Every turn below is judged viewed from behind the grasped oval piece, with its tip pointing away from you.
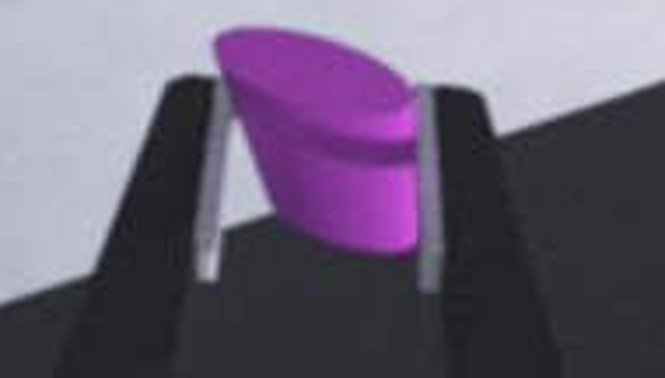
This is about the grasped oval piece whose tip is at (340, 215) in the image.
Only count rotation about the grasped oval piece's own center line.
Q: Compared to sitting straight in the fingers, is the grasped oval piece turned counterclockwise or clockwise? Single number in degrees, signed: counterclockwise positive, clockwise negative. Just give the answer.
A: -16.2

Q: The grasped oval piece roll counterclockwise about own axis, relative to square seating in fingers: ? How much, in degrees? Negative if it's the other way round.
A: -16.2
